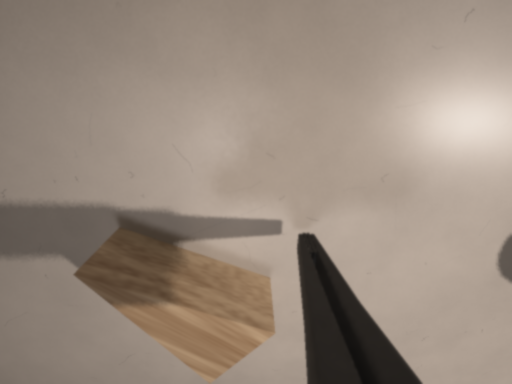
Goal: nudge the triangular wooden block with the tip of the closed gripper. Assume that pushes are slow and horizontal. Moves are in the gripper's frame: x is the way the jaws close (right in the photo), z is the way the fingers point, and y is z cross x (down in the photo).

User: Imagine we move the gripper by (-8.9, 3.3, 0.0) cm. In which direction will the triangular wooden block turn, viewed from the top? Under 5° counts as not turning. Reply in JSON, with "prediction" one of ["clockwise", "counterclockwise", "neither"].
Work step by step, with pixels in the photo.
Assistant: The push goes from (304, 240) to (135, 289).
In the photo, it goes mostly left.
The center of mass is at (200, 303). Projected to the push's height, it's at (202, 295).
The push's line passes above the center of mass.
Pushing left, above the center of mass, turns it counterclockwise.
Answer: {"prediction": "counterclockwise"}
